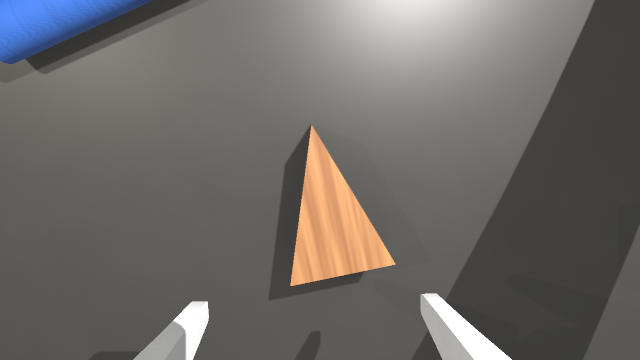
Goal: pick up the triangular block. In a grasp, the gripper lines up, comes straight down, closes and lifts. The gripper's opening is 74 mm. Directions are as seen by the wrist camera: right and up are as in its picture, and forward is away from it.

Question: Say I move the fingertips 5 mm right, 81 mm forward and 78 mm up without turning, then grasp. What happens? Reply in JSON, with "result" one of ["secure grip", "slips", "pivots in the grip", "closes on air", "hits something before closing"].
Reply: {"result": "secure grip"}

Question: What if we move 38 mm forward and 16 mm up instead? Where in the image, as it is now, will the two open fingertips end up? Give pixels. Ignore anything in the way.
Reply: (233, 245) and (398, 240)

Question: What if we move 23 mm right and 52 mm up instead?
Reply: (274, 158) and (485, 152)

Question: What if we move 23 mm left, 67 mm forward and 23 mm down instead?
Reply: (201, 309) and (342, 304)

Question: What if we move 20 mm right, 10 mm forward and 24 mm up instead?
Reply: (270, 237) and (467, 231)

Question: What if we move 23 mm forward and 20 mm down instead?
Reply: (224, 338) and (405, 332)
